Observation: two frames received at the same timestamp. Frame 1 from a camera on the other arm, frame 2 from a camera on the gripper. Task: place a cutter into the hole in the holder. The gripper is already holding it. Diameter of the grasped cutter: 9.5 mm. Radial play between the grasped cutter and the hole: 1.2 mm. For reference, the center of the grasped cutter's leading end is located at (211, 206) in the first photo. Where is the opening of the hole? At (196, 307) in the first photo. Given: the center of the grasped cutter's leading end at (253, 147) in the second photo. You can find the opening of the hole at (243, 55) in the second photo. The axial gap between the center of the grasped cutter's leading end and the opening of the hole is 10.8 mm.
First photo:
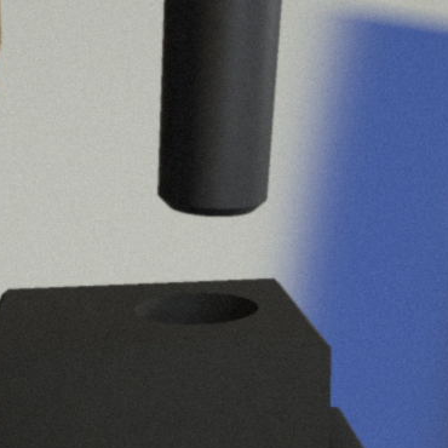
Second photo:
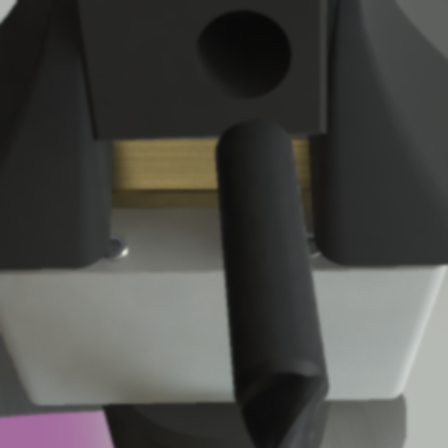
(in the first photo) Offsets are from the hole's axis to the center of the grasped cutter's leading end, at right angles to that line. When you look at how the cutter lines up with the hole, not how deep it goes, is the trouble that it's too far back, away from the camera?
No
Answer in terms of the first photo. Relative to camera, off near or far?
Near
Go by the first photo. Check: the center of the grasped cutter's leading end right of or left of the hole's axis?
right
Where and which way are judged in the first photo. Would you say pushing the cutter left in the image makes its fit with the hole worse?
No
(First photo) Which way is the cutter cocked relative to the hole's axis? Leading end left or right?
left
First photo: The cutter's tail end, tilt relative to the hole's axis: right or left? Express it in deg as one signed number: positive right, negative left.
4
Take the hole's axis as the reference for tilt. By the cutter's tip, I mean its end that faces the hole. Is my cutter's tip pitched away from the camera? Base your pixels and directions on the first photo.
Yes.
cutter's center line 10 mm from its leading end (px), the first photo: (217, 89)
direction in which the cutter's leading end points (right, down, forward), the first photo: [-0.03, 0.94, 0.34]
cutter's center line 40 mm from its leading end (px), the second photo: (282, 400)
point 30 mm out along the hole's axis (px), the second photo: (245, 194)
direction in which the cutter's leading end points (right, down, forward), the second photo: [-0.09, -0.75, 0.65]
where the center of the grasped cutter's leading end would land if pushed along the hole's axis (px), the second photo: (252, 101)
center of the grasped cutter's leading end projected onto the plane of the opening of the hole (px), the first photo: (213, 325)
